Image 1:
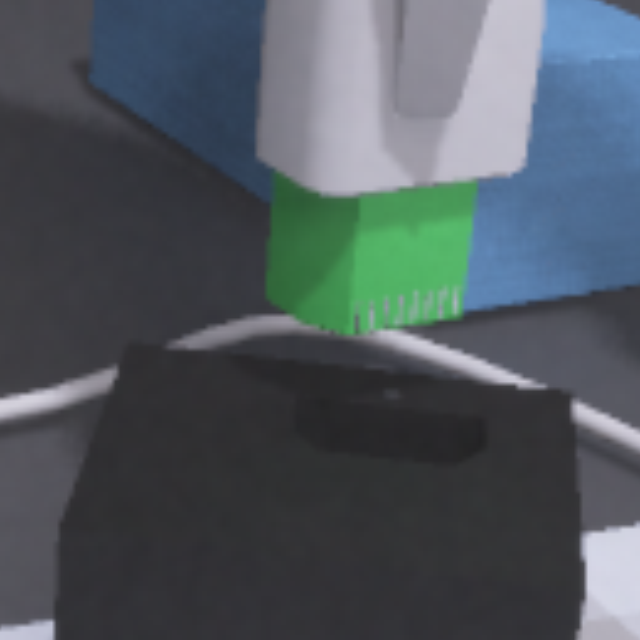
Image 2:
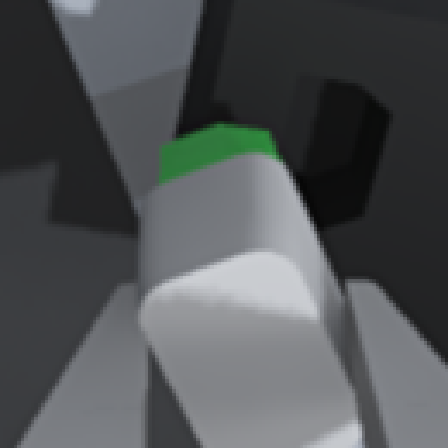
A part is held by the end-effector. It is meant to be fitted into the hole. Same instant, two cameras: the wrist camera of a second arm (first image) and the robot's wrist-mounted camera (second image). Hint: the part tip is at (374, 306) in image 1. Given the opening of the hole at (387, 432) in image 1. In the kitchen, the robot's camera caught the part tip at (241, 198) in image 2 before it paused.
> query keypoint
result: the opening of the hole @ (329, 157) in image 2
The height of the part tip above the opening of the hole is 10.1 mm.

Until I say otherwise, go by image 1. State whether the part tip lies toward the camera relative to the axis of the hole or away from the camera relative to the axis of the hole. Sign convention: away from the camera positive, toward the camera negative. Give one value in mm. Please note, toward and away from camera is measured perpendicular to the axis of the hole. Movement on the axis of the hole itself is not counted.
11.7

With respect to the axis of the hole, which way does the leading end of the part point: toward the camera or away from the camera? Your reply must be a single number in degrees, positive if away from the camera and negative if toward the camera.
-1

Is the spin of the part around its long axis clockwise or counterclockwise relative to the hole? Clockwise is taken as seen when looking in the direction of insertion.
counterclockwise

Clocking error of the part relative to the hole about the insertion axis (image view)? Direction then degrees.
CCW 34 deg
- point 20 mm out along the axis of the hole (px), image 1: (409, 266)
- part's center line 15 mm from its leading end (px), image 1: (387, 181)
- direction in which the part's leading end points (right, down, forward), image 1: [-0.04, 0.86, 0.51]
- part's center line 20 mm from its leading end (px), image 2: (247, 278)
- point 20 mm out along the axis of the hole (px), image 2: (345, 228)
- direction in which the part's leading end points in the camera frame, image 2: [-0.01, -0.47, 0.88]
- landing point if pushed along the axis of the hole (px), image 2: (237, 164)
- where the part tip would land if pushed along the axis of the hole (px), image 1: (364, 386)
